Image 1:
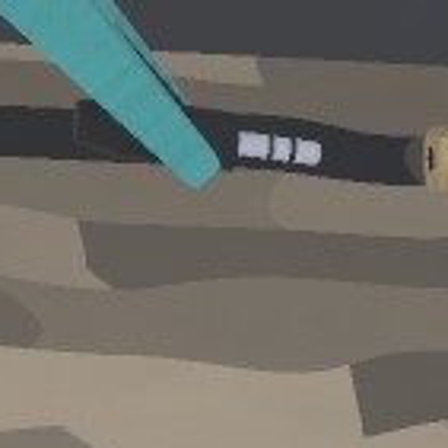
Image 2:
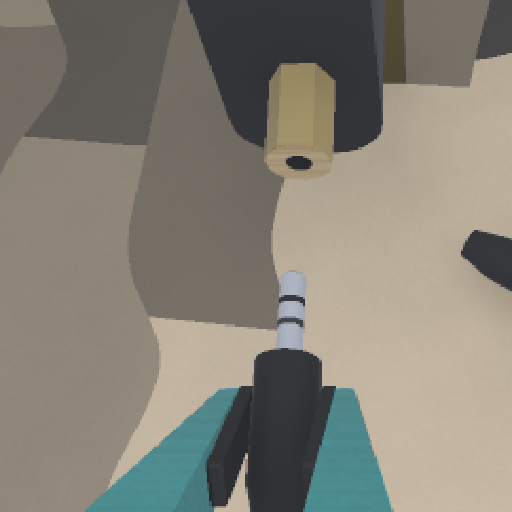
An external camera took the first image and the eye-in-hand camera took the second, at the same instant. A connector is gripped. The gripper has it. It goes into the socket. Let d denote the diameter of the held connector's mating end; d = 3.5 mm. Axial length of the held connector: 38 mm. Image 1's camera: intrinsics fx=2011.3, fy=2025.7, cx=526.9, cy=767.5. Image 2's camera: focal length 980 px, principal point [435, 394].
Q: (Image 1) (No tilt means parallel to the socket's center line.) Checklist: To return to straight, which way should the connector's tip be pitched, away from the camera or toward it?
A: The tip should be pitched 3° toward the camera.

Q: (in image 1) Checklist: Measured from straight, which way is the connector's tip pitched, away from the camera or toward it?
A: The tip is pitched 3° away from the camera.

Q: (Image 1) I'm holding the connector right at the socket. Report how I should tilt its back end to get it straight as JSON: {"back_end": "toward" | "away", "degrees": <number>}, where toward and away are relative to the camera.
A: {"back_end": "away", "degrees": 3}

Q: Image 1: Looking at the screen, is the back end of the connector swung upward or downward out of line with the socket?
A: upward
